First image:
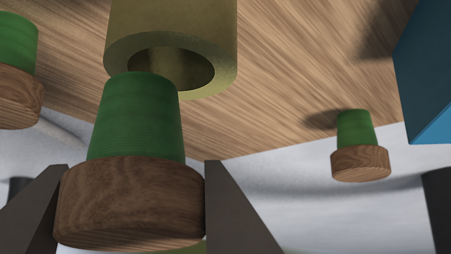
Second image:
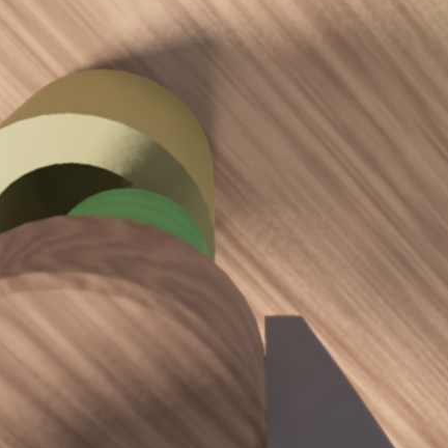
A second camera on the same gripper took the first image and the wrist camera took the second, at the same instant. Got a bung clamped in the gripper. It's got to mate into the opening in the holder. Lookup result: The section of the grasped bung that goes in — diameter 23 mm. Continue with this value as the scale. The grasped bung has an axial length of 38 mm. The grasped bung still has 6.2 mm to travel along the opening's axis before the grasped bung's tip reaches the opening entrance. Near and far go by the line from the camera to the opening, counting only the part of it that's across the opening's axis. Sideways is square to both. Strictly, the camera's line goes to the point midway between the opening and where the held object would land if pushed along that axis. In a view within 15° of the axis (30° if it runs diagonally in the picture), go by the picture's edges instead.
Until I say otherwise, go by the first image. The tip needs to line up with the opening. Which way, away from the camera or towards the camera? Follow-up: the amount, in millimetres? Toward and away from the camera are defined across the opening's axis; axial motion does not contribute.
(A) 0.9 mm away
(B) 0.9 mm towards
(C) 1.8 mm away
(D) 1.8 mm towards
D

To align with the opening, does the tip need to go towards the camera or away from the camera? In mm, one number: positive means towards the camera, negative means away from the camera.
+1.8

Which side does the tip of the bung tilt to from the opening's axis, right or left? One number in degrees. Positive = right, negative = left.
-2

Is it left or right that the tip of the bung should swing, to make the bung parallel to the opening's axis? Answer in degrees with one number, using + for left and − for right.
-2

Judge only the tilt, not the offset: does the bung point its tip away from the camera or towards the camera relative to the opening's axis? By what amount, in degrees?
Away, 5 degrees

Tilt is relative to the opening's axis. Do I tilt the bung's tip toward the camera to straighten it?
Yes.
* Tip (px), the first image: (141, 92)
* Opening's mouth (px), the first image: (171, 71)
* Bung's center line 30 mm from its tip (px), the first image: (134, 204)
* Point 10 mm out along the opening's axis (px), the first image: (169, 105)
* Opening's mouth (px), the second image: (75, 251)
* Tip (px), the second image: (131, 261)
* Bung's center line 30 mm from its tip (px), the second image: (89, 398)
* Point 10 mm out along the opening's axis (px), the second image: (63, 279)
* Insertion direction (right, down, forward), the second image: [-0.11, -0.31, 0.94]
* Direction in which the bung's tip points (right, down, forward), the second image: [-0.06, -0.39, 0.92]
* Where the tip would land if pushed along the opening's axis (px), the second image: (135, 245)
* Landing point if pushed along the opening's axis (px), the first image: (143, 71)

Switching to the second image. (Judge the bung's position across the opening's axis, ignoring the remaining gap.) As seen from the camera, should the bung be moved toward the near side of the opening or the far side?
far

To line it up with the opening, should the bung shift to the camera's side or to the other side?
the other side
